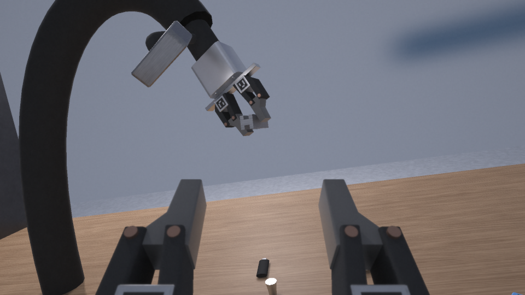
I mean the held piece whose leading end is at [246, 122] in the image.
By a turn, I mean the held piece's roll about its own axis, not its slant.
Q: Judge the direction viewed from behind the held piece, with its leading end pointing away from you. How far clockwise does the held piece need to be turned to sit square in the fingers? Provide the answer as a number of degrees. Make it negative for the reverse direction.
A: 29

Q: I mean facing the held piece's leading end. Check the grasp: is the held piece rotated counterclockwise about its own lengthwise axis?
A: No
